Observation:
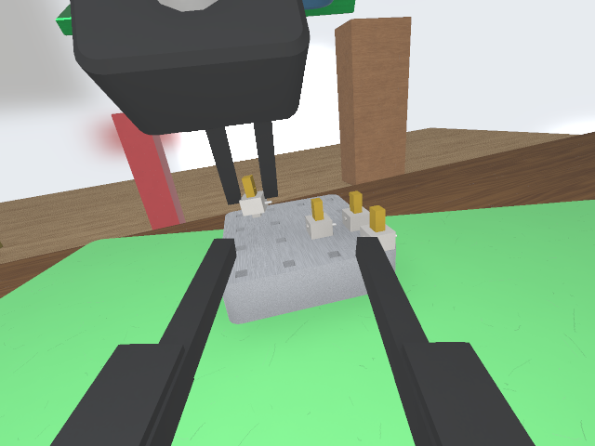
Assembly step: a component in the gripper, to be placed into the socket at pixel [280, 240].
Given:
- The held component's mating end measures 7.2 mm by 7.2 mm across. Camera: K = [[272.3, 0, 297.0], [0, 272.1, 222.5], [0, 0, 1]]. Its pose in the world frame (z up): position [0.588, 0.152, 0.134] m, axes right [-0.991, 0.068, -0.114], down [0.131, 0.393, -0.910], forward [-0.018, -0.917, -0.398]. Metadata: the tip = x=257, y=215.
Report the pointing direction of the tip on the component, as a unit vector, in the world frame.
[-0.08, 0.02, -1.00]
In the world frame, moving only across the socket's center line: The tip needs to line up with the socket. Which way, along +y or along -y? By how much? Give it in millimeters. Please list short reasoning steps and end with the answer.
Move right ≈ 15.6 mm, along [-1.00, -0.10, 0.00]
Move to the far side ≈ -17.6 mm, along [0.10, -1.00, 0.00]
y: 15.6 × -0.1 + -17.6 × -1.0 = 16.0 mm
Final answer: +y, 16.0 mm
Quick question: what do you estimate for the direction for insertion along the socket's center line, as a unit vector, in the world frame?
[0.00, 0.00, -1.00]
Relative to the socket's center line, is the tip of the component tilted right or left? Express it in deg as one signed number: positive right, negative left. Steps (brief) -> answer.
Tip at x=257, y=215
30 mm back along its center line: x=248, y=181
If it were straight, that would be at x=251, y=181
The difference has a component of 2.8 px left
At about 1.26 px/mm, that's 2.8 / 1.26 = 2.2 mm
Its back end leans asin(2.2 / 30) = 4° that way, so its tip points right
Final answer: 4
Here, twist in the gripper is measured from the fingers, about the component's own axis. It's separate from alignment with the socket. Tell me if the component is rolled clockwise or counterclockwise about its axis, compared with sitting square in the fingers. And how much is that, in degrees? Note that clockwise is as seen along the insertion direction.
Hard to tell from this view: somewhere between 23° clockwise and 32° counterclockwise. A closer look or another angle would help.
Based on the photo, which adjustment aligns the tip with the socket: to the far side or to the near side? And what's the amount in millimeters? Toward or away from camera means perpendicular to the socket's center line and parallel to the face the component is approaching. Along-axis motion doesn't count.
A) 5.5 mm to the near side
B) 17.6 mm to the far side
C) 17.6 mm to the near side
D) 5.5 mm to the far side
C
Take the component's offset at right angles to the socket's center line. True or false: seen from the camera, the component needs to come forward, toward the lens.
True
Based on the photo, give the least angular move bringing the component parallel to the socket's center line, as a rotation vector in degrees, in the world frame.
[-1, -4, 0]
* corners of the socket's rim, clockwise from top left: x=275, y=239, x=284, y=237, x=286, y=241, x=276, y=243
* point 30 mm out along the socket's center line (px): x=275, y=206
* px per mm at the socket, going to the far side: 0.5
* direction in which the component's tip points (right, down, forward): [0.19, 0.90, 0.38]
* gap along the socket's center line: 17.7 mm
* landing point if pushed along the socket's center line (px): x=261, y=234
